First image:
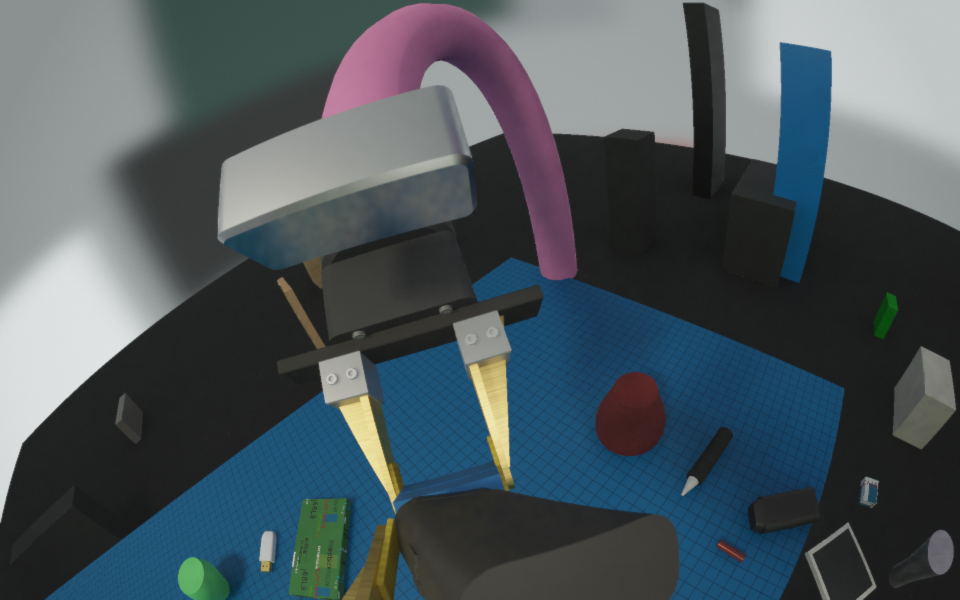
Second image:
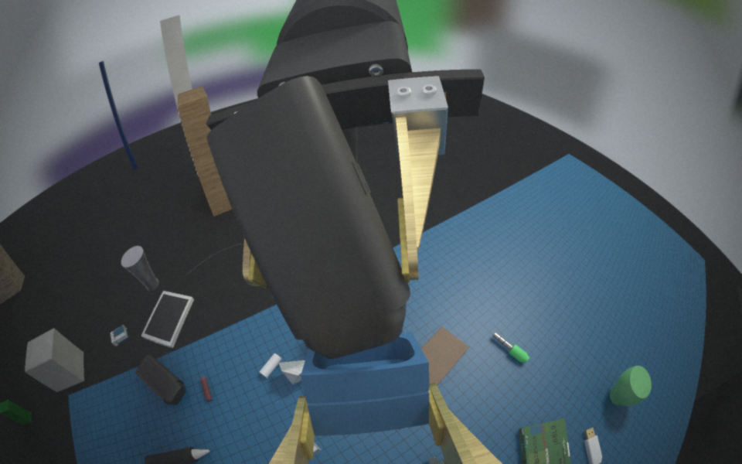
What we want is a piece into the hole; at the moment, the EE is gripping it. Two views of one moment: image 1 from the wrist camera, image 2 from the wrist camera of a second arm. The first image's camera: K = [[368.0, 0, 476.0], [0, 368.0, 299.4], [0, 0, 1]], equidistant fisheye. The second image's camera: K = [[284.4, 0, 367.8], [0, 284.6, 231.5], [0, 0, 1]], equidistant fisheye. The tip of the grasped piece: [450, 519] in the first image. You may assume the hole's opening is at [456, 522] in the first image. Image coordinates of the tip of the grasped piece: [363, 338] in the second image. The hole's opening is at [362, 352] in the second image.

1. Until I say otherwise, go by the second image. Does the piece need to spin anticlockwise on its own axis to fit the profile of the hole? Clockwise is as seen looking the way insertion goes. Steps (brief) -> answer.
Across its tip, its midline runs from [327, 348] to [402, 325]
Matched to the hole, that would run from [326, 352] to [401, 321]
So it's rolled about 12° clockwise
=> yes

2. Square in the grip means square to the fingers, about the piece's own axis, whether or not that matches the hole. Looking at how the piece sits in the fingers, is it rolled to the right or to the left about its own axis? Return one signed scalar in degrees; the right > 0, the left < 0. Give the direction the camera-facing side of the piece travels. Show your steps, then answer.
Across its tip, its midline runs from [327, 348] to [402, 325]
Square in the fingers, that would run from [328, 347] to [402, 326]
So it's rolled about 1° to the right
=> 1

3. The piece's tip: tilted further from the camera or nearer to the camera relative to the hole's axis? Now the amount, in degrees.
3° further

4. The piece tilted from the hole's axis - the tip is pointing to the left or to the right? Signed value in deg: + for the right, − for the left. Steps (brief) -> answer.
Tip at [363, 338]
50 mm back along its center line: [287, 174]
If it were straight, that would be at [347, 160]
The difference has a component of 59.8 px to the left
At about 3.73 px/mm, that's 59.8 / 3.73 = 16.0 mm
Its rear end leans asin(16.0 / 50) = 19° that way, so its tip points to the right
=> 19

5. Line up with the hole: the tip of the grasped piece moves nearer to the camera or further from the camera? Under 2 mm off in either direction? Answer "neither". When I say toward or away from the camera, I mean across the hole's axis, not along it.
further

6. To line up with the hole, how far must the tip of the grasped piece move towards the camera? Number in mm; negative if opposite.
-3.7
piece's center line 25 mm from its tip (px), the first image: [478, 537]
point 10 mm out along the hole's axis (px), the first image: [456, 533]
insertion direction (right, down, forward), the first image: [-0.03, 0.25, 0.97]
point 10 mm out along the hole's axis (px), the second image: [359, 322]
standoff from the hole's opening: 6.4 mm
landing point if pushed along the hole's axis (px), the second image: [365, 357]
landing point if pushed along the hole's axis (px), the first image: [451, 512]

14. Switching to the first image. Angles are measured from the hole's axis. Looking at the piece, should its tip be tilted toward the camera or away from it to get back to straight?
toward

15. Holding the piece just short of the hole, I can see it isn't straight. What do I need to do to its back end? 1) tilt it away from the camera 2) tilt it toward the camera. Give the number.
1
